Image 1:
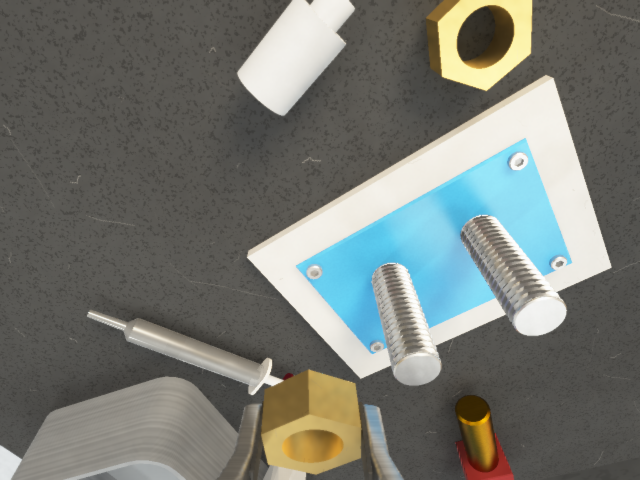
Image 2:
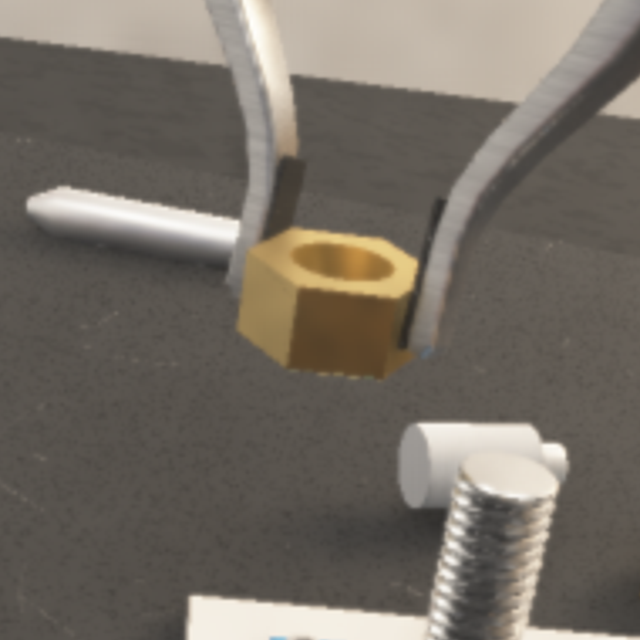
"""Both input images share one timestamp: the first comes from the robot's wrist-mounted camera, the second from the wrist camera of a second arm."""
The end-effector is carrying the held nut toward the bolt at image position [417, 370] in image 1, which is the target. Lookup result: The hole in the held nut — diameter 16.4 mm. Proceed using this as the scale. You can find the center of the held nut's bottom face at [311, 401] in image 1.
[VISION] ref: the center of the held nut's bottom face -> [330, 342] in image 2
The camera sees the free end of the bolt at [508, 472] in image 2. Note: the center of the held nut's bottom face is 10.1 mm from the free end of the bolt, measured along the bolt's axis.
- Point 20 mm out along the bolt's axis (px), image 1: [435, 429]
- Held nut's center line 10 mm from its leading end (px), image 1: [312, 433]
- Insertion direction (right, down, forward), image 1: [-0.04, -0.54, 0.84]
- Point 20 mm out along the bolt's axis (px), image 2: [535, 352]
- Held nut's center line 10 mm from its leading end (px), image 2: [339, 283]
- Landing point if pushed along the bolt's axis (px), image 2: [321, 401]
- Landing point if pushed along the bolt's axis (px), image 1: [310, 372]
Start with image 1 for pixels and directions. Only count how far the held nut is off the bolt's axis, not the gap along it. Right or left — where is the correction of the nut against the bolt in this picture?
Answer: Right
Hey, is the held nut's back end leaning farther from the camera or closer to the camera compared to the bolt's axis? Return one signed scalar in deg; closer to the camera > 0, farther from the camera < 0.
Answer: -1
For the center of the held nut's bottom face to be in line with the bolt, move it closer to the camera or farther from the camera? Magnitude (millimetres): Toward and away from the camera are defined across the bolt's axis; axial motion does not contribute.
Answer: Farther, 6.2 mm
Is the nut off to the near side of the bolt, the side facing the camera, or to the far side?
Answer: near
